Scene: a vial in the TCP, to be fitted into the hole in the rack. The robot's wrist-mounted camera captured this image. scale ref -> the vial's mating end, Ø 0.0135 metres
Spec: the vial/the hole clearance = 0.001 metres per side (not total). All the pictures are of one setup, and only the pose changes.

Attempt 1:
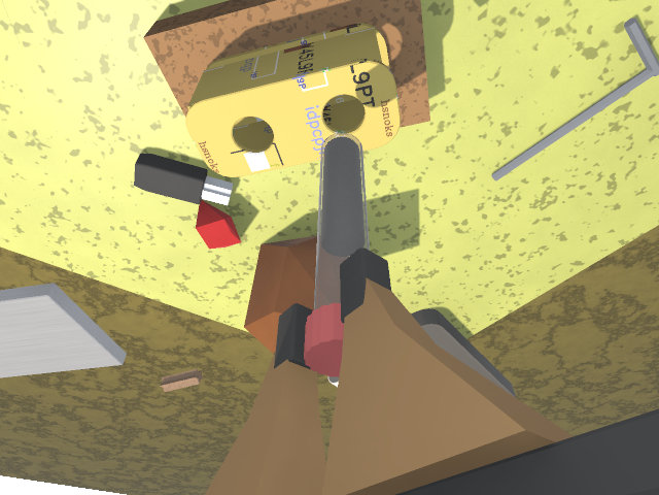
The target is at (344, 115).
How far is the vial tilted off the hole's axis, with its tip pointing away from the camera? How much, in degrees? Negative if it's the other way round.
-2

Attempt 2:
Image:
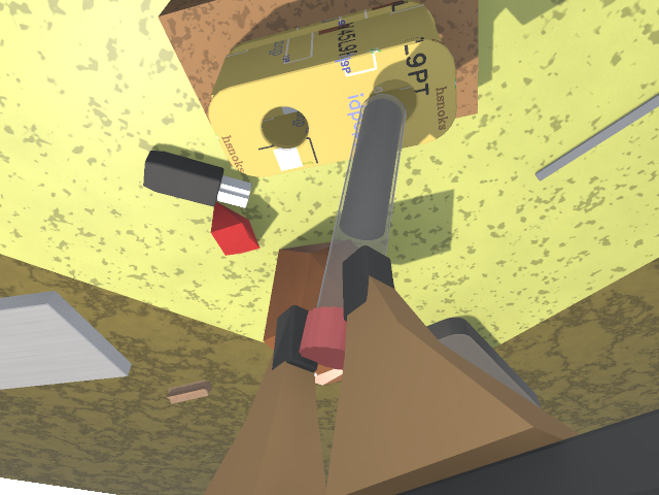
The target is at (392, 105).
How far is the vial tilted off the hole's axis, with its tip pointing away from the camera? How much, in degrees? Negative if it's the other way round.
-11

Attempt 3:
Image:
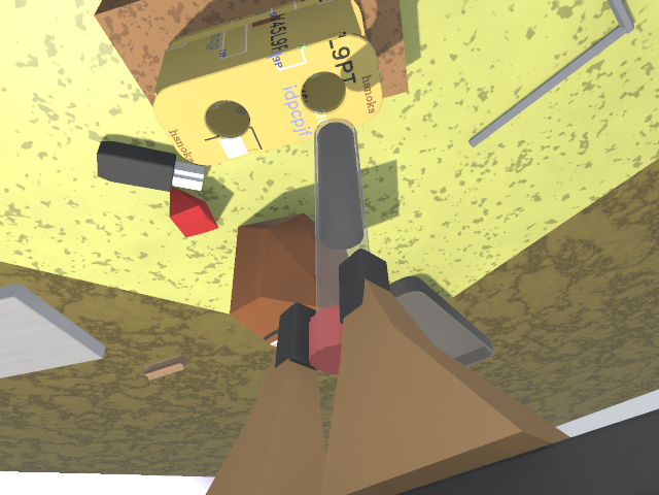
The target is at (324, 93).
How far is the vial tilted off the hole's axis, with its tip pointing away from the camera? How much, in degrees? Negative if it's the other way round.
-1

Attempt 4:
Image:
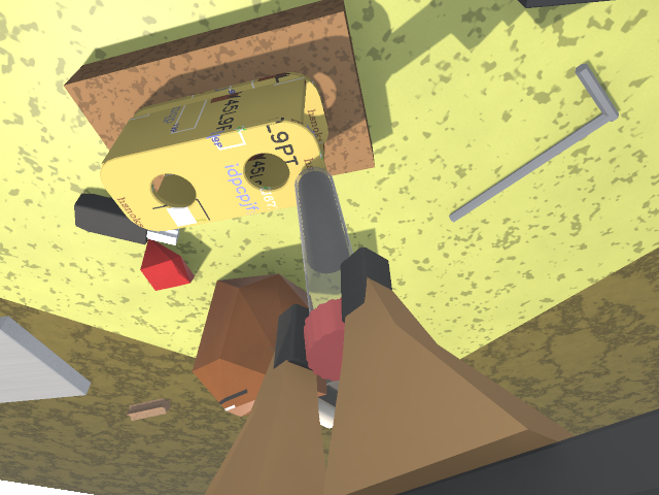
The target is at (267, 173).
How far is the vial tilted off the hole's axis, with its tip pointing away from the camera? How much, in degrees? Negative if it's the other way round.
10

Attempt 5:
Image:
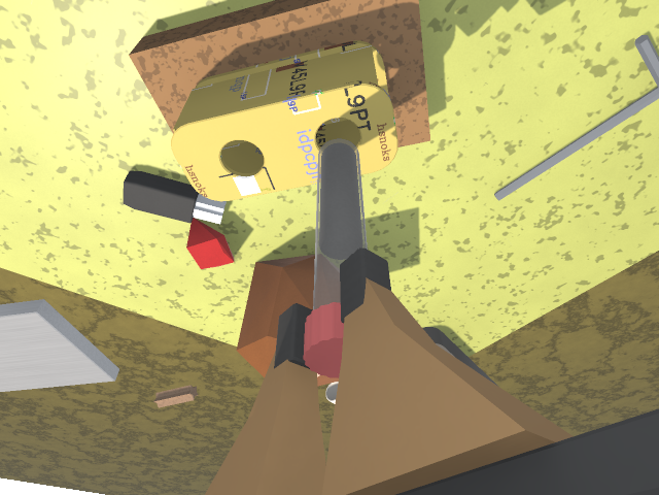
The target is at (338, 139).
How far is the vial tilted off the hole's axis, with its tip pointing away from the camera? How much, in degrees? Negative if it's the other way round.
0
